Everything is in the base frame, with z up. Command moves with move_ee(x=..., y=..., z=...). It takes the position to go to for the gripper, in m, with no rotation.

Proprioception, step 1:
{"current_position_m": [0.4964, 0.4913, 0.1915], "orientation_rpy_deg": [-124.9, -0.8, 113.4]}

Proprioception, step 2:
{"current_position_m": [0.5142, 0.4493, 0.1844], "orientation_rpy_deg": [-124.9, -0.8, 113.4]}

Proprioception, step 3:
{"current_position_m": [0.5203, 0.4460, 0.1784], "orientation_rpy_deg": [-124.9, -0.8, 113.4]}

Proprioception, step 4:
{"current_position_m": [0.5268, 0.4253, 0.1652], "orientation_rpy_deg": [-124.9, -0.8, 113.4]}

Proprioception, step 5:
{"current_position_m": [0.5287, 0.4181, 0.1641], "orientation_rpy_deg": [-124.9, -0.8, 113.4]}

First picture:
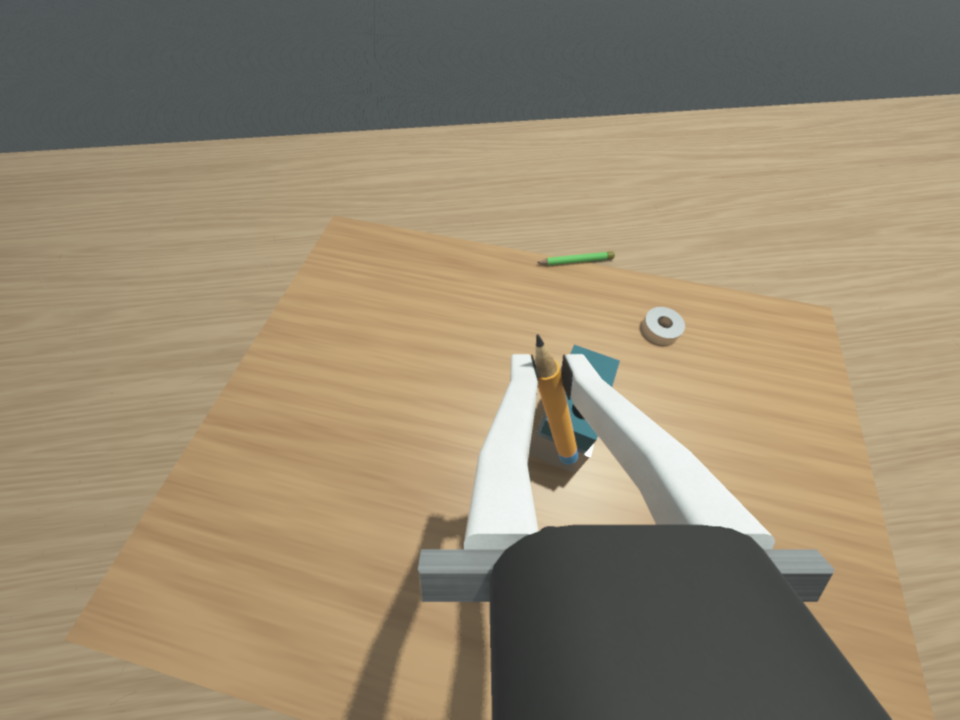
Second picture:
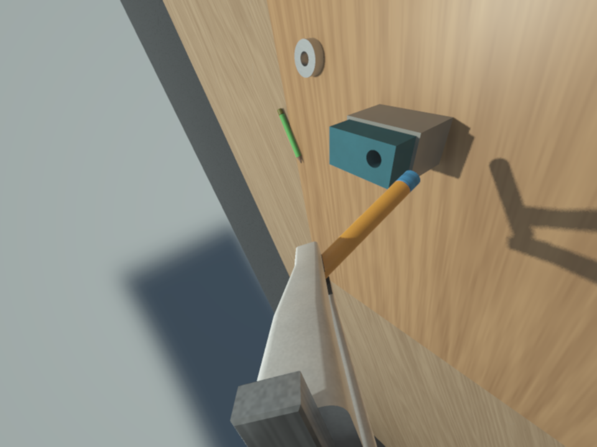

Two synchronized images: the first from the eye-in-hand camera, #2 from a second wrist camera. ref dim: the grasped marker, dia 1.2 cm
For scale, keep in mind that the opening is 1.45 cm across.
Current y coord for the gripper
0.4181
